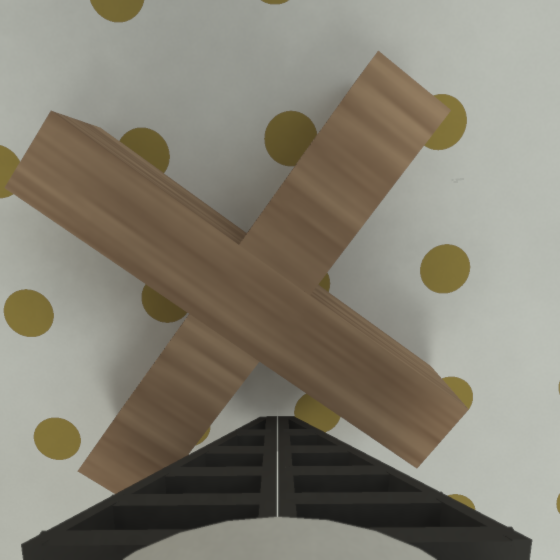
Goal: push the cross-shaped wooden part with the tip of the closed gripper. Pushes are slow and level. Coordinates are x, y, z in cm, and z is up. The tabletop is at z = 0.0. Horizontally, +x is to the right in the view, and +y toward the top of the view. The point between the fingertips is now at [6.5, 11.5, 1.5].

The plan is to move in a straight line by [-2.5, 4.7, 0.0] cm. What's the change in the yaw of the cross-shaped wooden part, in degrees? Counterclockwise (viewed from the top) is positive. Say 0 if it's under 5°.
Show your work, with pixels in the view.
The push goes from [277, 448] to [165, 258].
In the view, it goes mostly up.
The center of mass is at [252, 291].
The push's line passes left of the center of mass.
Pushing up, left of the center of mass, turns it clockwise.
Answer: -34
